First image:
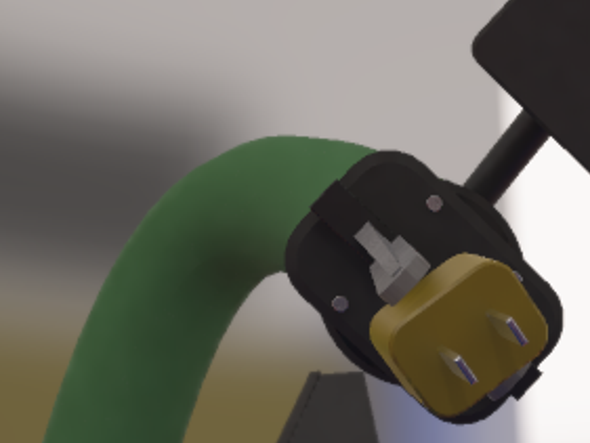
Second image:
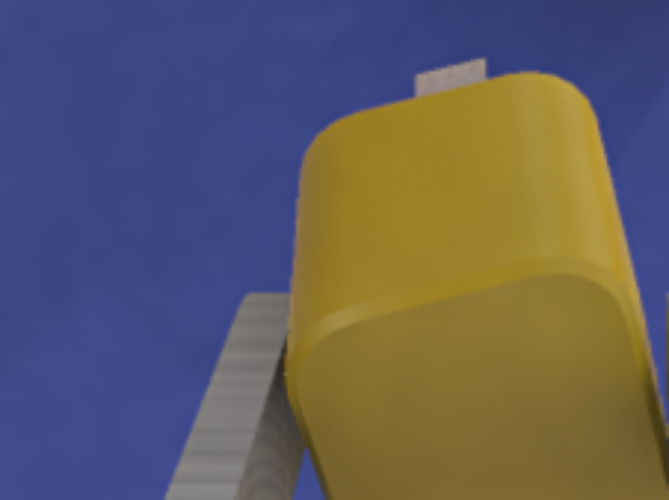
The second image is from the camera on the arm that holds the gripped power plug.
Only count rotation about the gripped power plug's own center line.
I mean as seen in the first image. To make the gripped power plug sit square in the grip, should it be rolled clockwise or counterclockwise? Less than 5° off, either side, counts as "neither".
counterclockwise

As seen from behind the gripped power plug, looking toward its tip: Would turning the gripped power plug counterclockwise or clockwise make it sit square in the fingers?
clockwise

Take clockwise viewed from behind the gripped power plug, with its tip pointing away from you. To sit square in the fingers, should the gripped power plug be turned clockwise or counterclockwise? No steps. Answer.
clockwise
